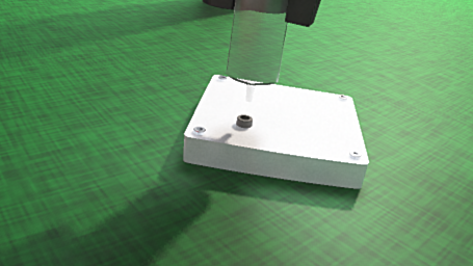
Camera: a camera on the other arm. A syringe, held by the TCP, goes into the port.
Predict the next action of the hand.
Shift the syringe 2 mm to the near side. Then push it straight in.
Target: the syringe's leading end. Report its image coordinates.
[248, 100]
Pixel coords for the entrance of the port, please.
[245, 117]
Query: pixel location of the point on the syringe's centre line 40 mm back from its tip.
[262, 10]
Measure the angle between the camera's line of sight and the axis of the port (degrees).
64 degrees
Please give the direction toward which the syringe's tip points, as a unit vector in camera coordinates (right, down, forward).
[-0.17, 0.94, 0.30]
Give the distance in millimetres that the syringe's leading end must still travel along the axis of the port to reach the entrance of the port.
7 mm
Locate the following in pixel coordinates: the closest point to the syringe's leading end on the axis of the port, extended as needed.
[247, 102]
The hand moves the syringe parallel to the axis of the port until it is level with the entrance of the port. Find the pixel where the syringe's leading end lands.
[246, 115]
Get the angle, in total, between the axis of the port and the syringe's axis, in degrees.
0 degrees
